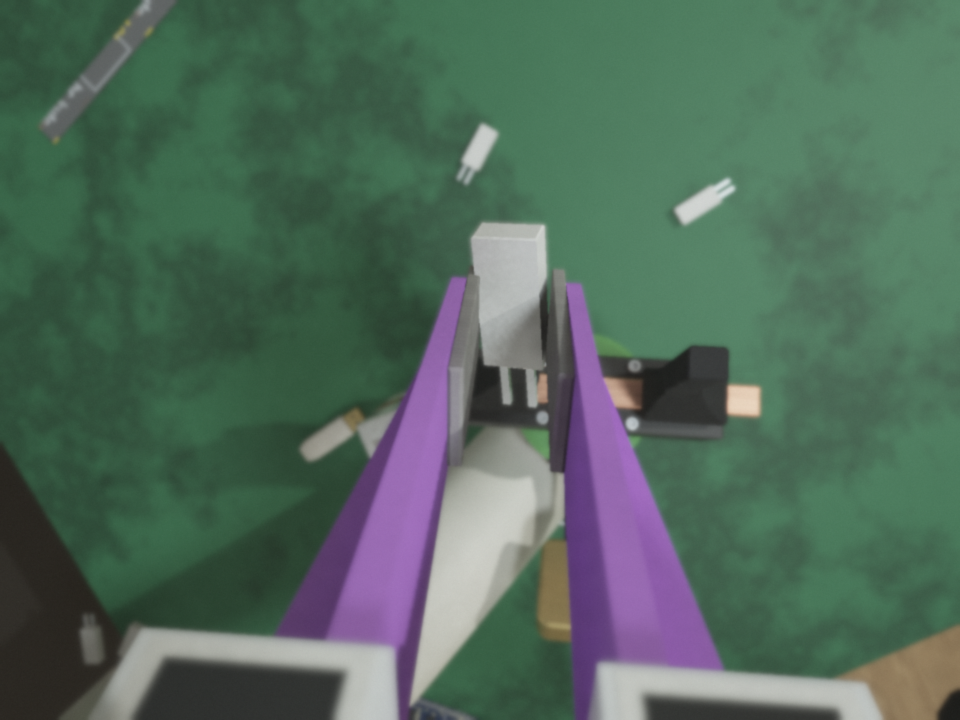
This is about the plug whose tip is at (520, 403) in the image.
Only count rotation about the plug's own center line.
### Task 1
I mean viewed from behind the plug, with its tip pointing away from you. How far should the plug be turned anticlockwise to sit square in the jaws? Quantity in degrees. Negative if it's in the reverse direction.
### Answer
+13
